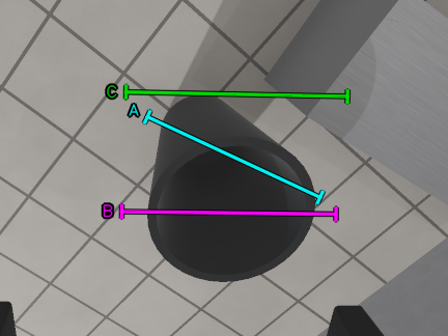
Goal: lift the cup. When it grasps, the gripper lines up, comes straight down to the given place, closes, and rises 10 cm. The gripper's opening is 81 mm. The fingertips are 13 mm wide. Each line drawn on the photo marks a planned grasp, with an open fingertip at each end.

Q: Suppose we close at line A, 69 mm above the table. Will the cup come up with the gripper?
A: Yes
